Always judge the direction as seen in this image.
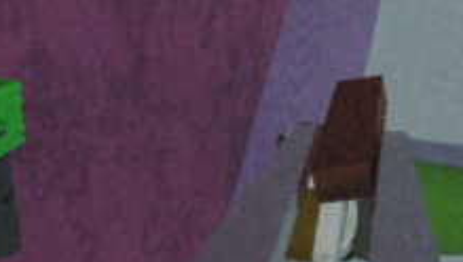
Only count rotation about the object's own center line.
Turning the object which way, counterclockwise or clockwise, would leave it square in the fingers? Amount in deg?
clockwise, 13°
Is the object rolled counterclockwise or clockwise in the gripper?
counterclockwise
